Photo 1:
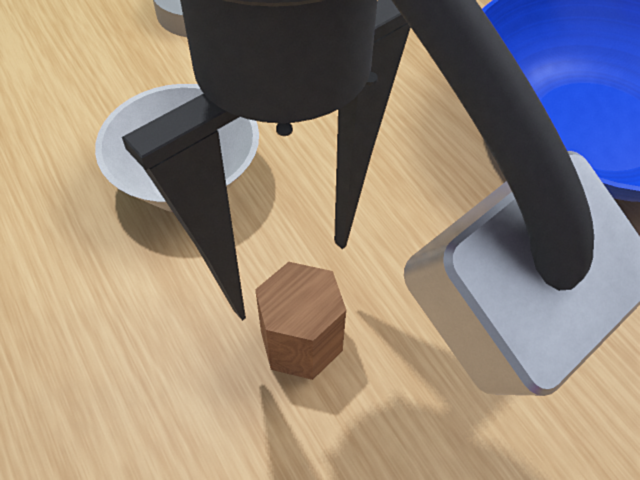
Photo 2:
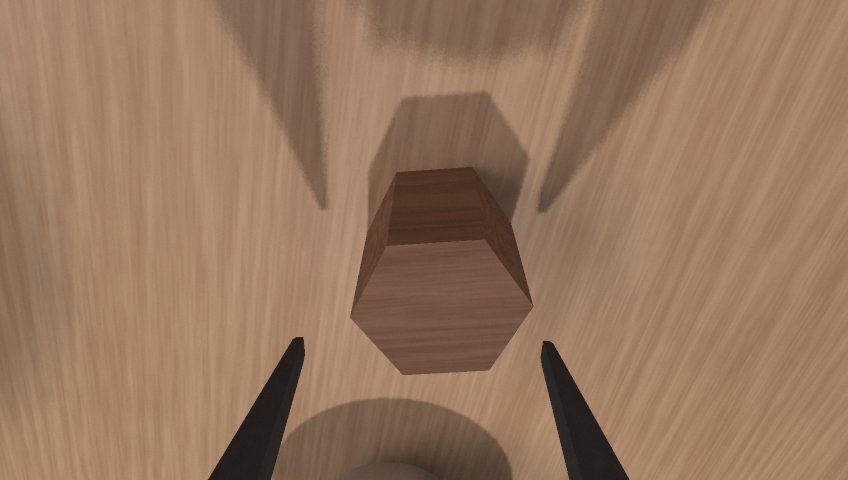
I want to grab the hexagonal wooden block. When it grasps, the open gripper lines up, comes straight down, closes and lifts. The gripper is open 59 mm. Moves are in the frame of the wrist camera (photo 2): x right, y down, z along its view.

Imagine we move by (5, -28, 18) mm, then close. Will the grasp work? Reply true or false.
true

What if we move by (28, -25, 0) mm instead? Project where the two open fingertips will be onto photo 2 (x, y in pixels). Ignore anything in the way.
(417, 243) and (654, 247)

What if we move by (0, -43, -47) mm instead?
(245, 142) and (599, 147)

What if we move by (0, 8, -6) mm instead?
(299, 385) and (546, 389)

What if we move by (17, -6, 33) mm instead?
(383, 306) and (575, 309)

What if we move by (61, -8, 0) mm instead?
(551, 312) and (788, 316)

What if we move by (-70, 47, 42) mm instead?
(111, 469) and (295, 473)
